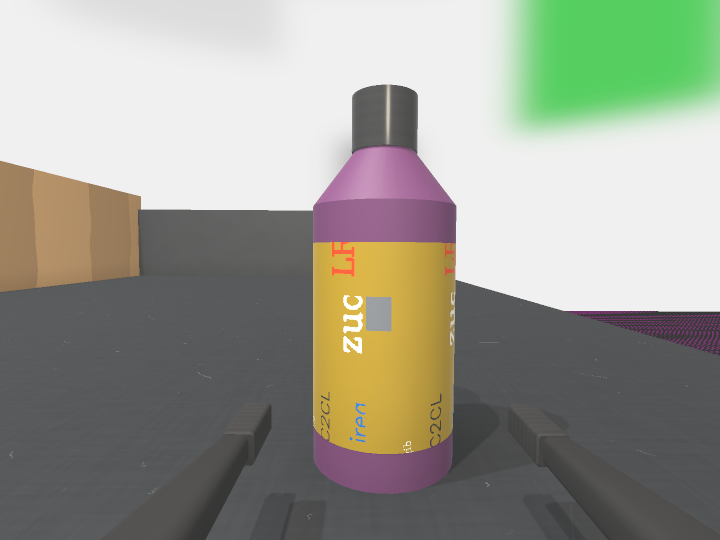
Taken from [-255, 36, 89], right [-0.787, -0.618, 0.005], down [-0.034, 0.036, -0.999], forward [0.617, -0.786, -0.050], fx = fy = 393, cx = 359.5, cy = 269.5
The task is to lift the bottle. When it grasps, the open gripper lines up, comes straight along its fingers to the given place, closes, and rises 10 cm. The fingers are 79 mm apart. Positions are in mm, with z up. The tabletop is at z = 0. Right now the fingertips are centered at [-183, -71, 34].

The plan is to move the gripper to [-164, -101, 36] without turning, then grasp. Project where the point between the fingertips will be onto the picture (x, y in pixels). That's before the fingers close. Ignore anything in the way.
[390, 376]

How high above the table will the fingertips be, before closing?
36 mm

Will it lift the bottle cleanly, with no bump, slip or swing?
Yes.

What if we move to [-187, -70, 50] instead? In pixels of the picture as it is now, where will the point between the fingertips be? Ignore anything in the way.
[397, 373]

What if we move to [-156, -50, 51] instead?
[286, 365]

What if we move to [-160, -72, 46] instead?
[339, 366]

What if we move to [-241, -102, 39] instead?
[603, 416]

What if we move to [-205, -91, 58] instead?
[476, 342]

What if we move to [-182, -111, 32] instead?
[440, 387]

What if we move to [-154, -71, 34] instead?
[325, 396]
